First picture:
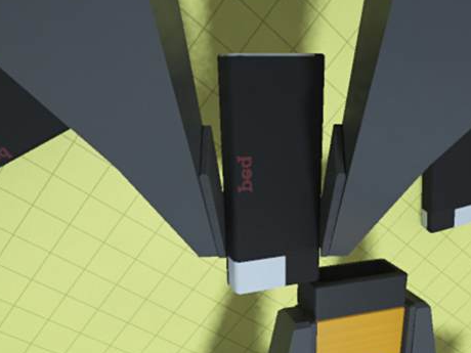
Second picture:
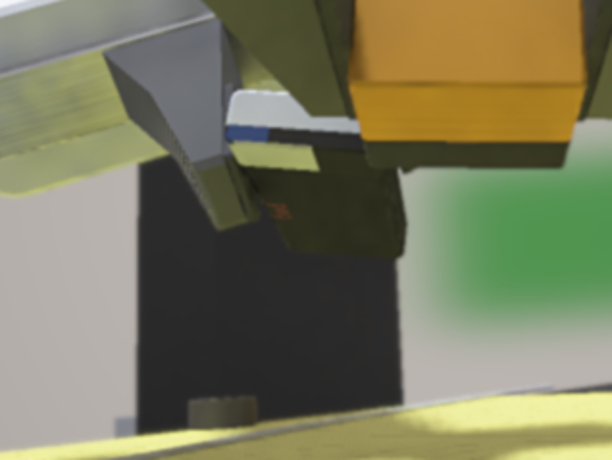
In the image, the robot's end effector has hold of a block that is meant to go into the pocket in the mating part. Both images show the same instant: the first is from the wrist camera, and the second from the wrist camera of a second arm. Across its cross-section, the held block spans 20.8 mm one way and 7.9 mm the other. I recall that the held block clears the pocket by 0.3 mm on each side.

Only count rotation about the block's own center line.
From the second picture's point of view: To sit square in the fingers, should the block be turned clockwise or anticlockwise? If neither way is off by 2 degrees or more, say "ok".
anticlockwise

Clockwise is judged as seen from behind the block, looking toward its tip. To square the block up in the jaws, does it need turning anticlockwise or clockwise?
clockwise

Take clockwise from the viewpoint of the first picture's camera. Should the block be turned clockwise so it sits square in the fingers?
yes
